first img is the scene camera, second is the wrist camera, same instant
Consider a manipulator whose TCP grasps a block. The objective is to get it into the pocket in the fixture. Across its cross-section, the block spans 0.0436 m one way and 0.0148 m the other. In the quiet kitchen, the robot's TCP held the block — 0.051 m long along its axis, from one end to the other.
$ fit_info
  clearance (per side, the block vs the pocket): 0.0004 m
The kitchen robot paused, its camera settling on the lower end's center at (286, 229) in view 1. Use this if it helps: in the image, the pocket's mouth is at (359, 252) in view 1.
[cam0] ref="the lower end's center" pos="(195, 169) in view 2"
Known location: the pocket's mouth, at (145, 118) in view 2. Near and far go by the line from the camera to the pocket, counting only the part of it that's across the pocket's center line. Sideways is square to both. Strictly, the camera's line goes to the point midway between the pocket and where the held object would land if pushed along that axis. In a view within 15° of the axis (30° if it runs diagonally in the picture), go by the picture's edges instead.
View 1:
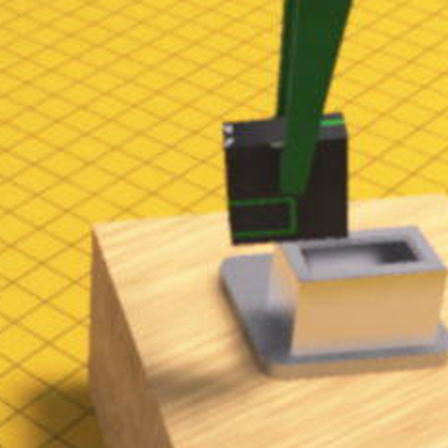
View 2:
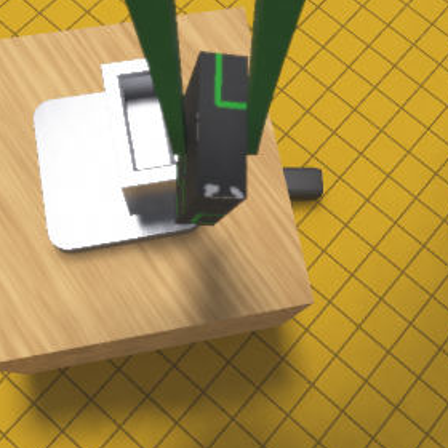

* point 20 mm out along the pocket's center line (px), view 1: (366, 212)
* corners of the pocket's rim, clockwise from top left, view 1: (300, 245), (406, 236), (421, 258), (312, 268)
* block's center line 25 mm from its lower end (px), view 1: (285, 182)
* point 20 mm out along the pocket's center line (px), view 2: (142, 95)
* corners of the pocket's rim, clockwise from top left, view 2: (120, 77), (155, 72), (171, 162), (136, 167)
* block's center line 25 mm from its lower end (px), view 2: (207, 150)
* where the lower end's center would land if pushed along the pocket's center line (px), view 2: (194, 192)
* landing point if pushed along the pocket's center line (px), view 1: (280, 281)
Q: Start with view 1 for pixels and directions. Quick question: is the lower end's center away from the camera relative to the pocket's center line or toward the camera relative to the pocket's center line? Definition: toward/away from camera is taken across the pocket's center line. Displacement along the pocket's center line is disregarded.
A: toward
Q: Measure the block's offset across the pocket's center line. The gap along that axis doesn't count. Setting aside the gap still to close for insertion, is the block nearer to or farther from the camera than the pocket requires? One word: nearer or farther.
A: nearer
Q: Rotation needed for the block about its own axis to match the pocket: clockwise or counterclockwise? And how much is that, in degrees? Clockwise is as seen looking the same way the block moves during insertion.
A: 11° counterclockwise
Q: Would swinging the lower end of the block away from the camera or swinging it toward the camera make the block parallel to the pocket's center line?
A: toward
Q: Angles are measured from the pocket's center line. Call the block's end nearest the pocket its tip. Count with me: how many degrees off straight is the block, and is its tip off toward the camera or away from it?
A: 10 degrees, away from the camera.
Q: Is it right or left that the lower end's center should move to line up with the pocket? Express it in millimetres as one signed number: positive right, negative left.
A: +29
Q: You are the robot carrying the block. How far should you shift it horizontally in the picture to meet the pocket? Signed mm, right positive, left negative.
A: +29 mm
